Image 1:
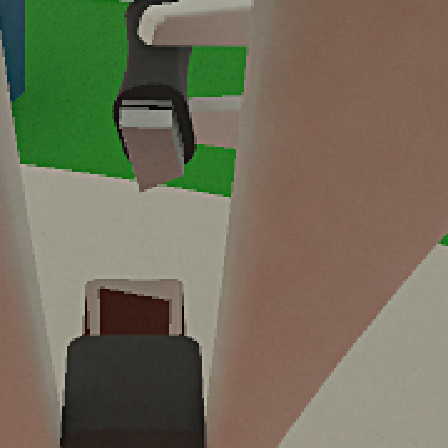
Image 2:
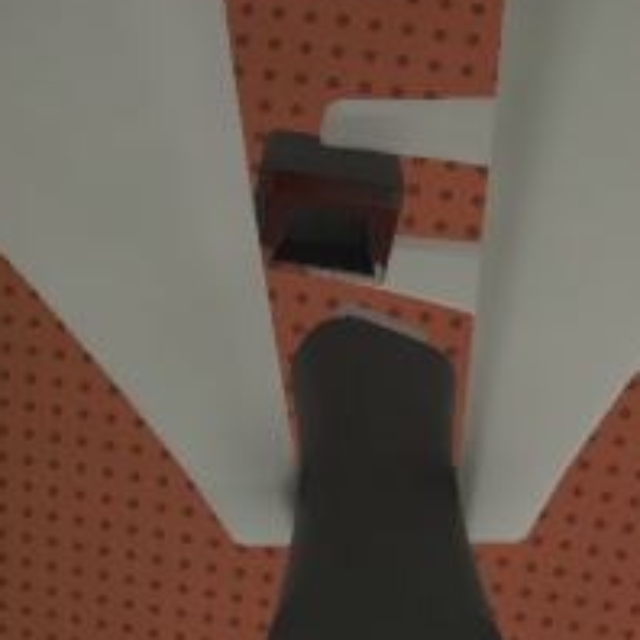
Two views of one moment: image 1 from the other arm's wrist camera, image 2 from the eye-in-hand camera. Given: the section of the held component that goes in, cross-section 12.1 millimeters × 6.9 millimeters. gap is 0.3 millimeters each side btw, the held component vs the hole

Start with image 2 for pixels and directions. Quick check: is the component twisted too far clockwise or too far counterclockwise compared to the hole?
clockwise
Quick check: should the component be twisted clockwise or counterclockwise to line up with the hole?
counterclockwise
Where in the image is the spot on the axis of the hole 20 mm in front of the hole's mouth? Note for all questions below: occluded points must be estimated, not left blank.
(328, 310)
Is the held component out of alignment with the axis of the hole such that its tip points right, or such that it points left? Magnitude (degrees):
1° right
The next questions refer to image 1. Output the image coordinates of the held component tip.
(153, 156)
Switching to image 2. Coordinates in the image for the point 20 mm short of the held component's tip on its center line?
(376, 447)
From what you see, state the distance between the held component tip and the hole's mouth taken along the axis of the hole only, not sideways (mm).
31
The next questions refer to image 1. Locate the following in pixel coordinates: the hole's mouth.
(135, 329)
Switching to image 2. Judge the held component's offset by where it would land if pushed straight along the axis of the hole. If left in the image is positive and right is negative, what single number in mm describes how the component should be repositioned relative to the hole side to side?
+4 mm
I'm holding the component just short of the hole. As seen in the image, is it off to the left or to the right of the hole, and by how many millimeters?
To the right, 4 mm
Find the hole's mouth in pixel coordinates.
(327, 240)
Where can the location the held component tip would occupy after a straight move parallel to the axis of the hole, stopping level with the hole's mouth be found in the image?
(360, 227)
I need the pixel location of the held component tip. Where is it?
(371, 343)
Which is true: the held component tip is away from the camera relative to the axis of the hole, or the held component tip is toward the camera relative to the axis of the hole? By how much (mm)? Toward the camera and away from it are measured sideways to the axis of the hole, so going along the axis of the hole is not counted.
1 mm toward
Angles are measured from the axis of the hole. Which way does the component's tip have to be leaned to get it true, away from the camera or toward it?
Toward
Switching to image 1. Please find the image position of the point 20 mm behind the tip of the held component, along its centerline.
(156, 92)
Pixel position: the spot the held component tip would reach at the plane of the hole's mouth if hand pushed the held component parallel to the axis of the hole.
(156, 306)
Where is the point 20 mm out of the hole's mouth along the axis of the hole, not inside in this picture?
(136, 225)
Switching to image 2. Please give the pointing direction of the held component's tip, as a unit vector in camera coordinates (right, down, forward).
[-0.06, -0.61, 0.79]
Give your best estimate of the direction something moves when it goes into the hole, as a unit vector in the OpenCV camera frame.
[-0.08, -0.63, 0.77]
